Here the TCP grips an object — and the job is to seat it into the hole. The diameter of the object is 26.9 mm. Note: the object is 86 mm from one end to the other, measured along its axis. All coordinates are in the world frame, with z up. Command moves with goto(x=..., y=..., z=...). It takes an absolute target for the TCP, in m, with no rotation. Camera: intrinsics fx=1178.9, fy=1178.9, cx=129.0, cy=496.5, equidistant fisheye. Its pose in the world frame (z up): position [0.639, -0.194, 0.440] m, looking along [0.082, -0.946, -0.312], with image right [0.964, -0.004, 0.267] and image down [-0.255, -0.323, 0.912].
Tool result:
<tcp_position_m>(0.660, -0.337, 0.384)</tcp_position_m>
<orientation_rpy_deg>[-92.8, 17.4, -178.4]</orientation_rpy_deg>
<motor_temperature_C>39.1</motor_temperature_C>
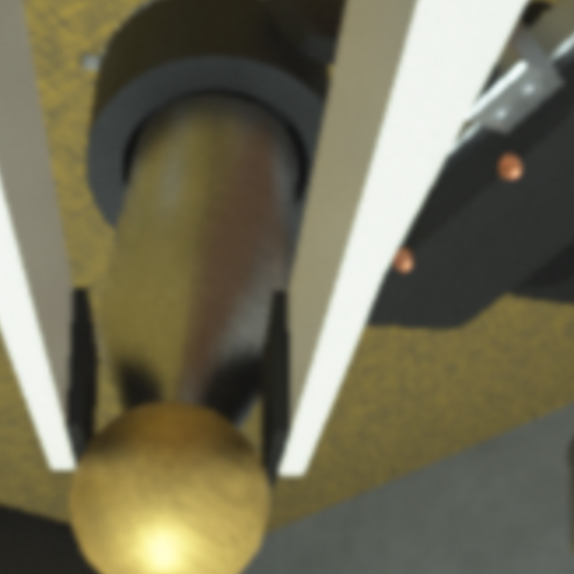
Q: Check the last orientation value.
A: [-92.8, 17.4, -178.4]
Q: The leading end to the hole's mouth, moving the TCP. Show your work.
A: Now at (0.660, -0.337, 0.384)
Move by (0.000, -0.003, 0.000)
x: 0.660 + 0.000 = 0.660
y: -0.337 - 0.003 = -0.340
z: 0.384 + 0.000 = 0.384
Final answer: goto(x=0.660, y=-0.340, z=0.384)
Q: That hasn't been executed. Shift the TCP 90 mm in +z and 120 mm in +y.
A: goto(x=0.660, y=-0.217, z=0.474)
